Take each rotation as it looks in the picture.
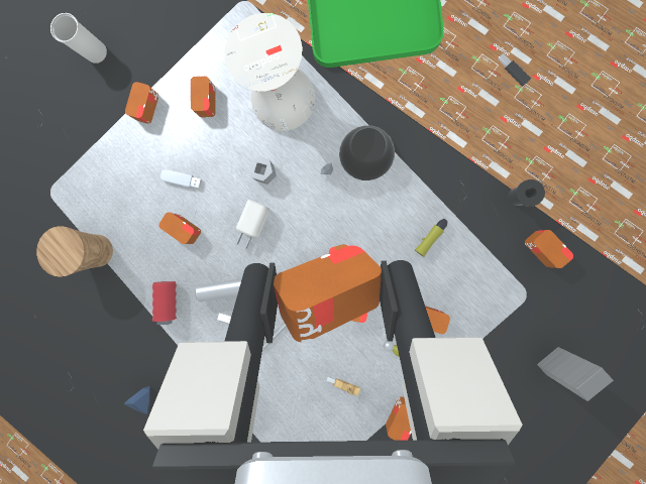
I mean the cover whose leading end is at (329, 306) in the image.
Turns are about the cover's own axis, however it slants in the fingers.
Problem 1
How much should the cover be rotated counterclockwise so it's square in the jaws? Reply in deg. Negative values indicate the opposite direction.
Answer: -27.9

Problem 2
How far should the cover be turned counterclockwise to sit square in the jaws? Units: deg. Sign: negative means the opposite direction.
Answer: -27.9
